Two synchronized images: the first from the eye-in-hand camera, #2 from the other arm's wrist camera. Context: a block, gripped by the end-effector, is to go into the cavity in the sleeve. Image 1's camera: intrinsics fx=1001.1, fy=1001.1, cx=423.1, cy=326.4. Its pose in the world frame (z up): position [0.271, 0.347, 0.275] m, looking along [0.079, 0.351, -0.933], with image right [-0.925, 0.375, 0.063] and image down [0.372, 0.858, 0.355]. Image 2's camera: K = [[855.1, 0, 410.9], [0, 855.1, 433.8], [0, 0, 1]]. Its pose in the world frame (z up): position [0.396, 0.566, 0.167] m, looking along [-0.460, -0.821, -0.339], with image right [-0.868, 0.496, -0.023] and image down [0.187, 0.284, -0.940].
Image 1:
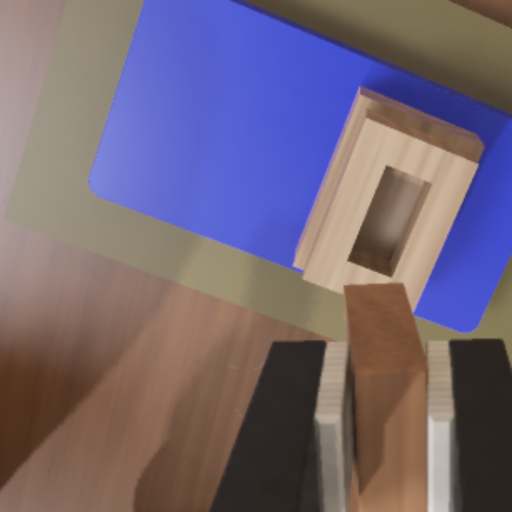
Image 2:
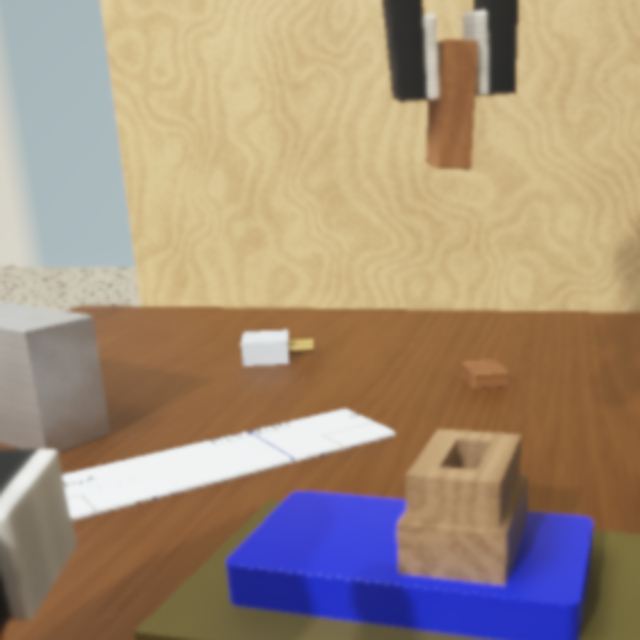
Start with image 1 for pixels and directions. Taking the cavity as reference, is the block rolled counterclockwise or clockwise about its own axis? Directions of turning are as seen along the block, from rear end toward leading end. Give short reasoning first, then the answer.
Across its leading end, its midline runs from (345, 352) to (404, 349)
Matched to the cavity, that would run from (347, 341) to (401, 359)
So it's rolled about 23° counterclockwise
Answer: counterclockwise

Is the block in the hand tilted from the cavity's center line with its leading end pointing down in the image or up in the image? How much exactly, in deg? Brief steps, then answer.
Leading end at (375, 350)
20 mm back along its center line: (388, 423)
If it were straight, that would be at (378, 420)
The difference has a component of 4.0 px down in the image
At about 8.32 px/mm, that's 4.0 / 8.32 = 0.5 mm
Its rear end leans asin(0.5 / 20) = 1° that way, so its leading end points up in the image
Answer: up, 1°

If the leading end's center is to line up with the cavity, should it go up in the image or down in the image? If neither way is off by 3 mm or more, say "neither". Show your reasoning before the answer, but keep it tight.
Leading end at (375, 350), cavity at (389, 222)
Gap along the axis ≈ 70.0 mm
Pushed straight in, it lands at (368, 213)
Its miss has a component of 9.7 px up in the image
Scale that way ≈ 5.06 px/mm
Offset = 9.7 / 5.06 = 1.9 mm
Answer: neither

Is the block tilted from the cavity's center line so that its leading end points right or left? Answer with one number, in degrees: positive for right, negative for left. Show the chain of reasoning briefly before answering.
Leading end at (375, 350)
20 mm back along its center line: (388, 423)
If it were straight, that would be at (378, 420)
The difference has a component of 10.1 px right
At about 9.24 px/mm, that's 10.1 / 9.24 = 1.1 mm
Its rear end leans asin(1.1 / 20) = 3° that way, so its leading end points left
Answer: -3
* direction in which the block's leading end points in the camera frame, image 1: [-0.12, -0.37, 0.92]
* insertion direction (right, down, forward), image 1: [-0.06, -0.35, 0.93]
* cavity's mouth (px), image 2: (466, 453)
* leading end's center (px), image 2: (447, 166)
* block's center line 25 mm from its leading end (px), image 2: (453, 47)
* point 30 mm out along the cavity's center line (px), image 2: (466, 338)
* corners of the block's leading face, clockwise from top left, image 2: (425, 163), (455, 164), (471, 170), (438, 169)
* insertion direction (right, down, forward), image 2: [0.02, 0.94, 0.34]
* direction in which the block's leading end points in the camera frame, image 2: [-0.03, 0.93, 0.35]
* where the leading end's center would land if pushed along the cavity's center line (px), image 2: (449, 452)

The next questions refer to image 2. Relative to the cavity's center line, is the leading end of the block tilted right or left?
left

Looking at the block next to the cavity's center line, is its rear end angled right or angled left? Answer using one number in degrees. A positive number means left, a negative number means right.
-3
